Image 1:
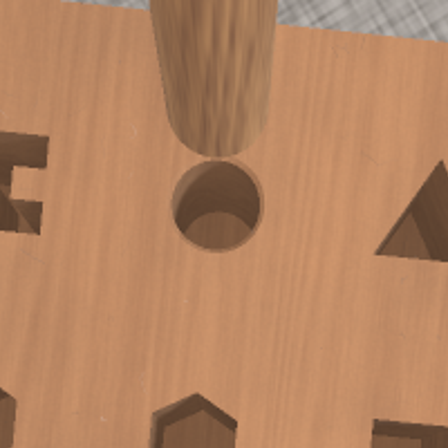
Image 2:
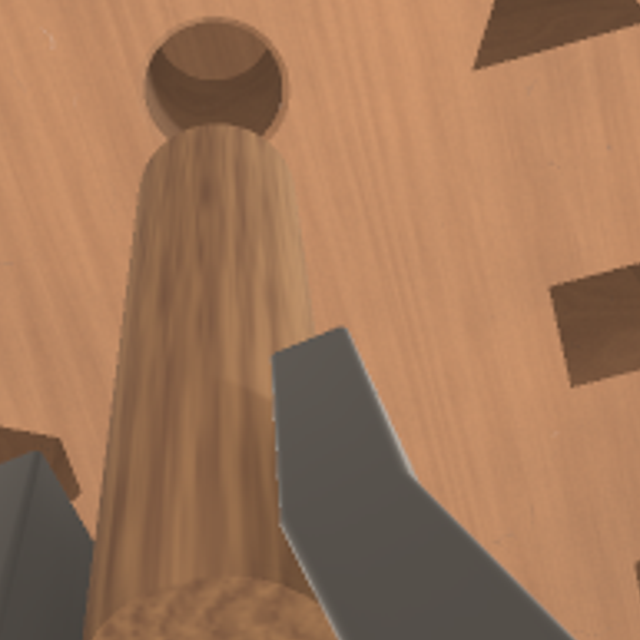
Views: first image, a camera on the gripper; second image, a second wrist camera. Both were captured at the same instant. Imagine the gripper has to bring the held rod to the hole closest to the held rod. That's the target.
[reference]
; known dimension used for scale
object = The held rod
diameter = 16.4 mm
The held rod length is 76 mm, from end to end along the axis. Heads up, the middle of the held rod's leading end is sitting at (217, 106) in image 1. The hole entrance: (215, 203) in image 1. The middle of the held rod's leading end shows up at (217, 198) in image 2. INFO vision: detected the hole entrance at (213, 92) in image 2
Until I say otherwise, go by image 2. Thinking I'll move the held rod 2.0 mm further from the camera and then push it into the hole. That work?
Yes. It's already straight, so go ahead.
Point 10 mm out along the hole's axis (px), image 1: (214, 187)
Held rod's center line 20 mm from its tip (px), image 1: (215, 45)
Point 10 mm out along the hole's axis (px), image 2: (213, 116)
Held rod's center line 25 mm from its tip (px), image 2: (218, 303)
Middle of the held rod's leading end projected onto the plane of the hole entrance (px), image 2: (216, 77)
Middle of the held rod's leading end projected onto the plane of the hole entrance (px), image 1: (221, 195)
